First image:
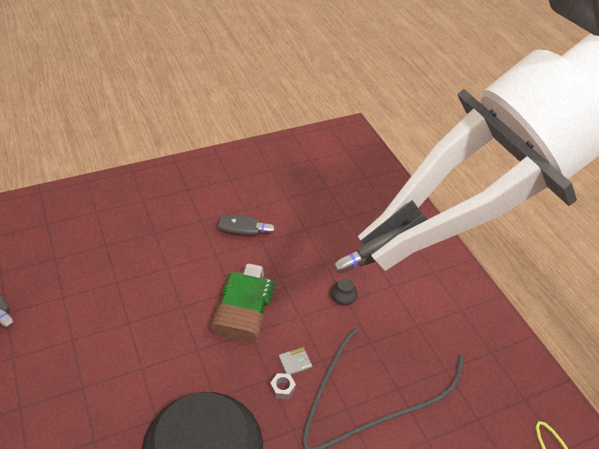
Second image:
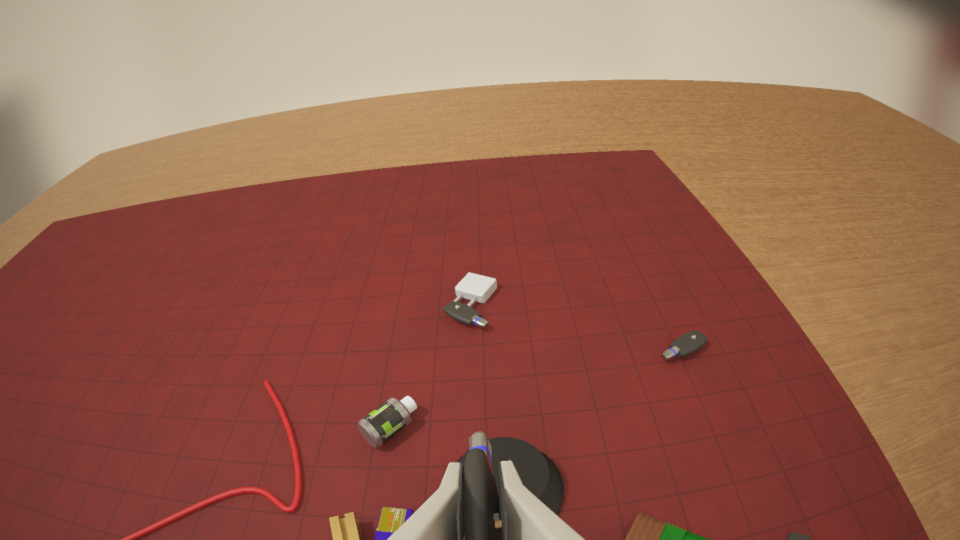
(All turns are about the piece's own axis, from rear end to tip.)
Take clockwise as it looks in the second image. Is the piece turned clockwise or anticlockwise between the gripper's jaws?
anticlockwise
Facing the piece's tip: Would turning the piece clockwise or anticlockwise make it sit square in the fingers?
anticlockwise
